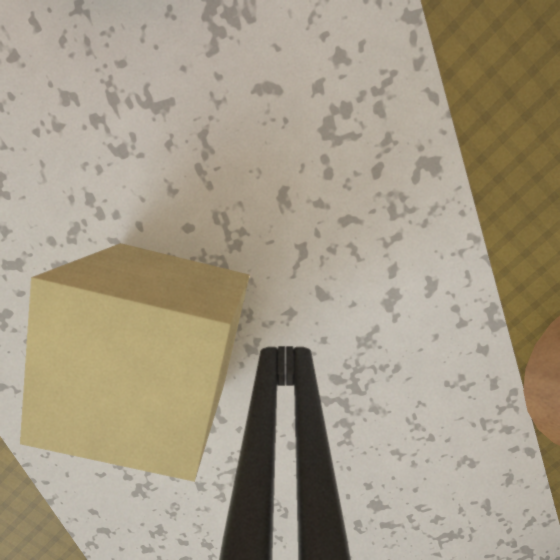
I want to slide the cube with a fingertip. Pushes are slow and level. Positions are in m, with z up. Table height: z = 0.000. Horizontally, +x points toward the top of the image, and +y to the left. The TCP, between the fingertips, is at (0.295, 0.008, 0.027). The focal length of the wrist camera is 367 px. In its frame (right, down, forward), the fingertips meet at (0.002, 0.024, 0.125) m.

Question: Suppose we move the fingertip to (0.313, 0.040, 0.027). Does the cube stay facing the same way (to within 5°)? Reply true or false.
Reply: false

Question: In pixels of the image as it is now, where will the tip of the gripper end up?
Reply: (188, 301)

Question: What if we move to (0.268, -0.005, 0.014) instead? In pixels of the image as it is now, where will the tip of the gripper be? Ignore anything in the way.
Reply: (318, 398)

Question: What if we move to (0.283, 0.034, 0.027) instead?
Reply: (210, 381)

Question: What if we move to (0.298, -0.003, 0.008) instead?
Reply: (312, 321)

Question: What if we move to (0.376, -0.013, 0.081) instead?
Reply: (429, 2)

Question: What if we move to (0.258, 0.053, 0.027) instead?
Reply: (162, 440)
